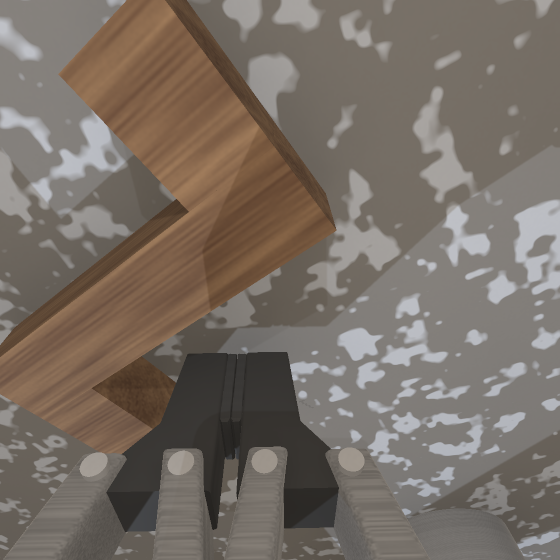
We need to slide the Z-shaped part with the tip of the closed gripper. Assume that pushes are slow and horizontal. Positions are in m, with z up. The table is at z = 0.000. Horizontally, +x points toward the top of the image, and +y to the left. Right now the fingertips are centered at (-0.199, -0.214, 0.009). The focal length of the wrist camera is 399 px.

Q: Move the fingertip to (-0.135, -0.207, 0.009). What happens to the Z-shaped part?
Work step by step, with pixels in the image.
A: The push goes from (239, 373) to (174, 96).
In the image, it goes mostly up.
The center of mass is at (144, 288).
The push's line passes right of the center of mass.
Pushing up, right of the center of mass, turns it counterclockwise.
Answer: It slides, and turns counterclockwise by about 25° (seen from above).
